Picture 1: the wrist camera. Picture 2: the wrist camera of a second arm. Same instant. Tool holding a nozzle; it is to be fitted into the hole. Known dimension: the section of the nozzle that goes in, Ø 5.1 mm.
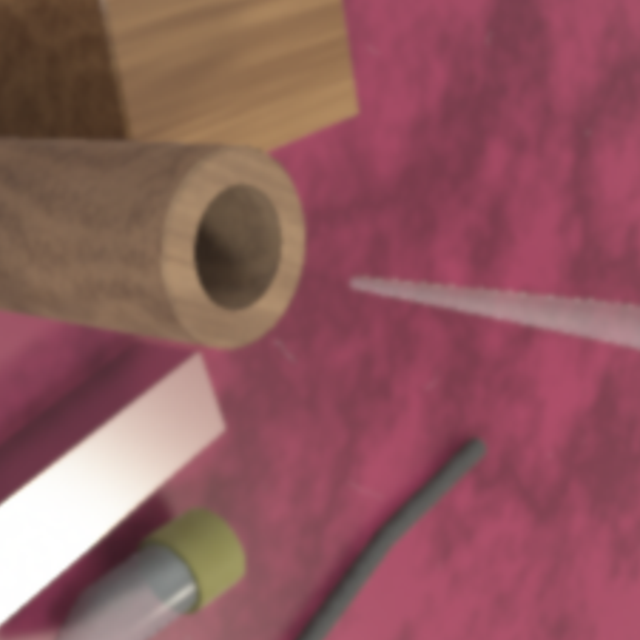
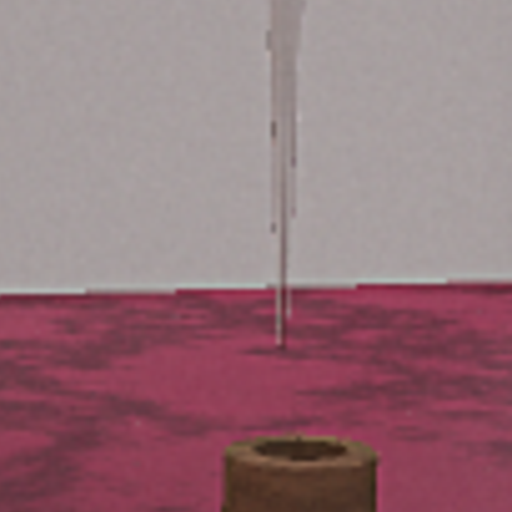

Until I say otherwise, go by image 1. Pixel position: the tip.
(354, 282)
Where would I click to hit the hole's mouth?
(239, 247)
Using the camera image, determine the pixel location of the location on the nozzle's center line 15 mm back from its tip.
(490, 303)
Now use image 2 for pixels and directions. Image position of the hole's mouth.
(300, 449)
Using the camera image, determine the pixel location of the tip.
(281, 346)
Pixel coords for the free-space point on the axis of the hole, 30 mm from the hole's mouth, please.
(306, 213)
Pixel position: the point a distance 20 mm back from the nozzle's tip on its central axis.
(283, 187)
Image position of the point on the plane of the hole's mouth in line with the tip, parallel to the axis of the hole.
(279, 448)
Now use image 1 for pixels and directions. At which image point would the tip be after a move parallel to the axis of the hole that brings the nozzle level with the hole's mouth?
(250, 269)
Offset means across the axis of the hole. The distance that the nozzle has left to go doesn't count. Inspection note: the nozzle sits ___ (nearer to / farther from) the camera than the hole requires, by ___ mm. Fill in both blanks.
Farther from, 2 mm
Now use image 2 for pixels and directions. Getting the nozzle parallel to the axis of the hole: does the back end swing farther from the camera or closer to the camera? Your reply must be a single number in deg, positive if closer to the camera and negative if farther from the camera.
1
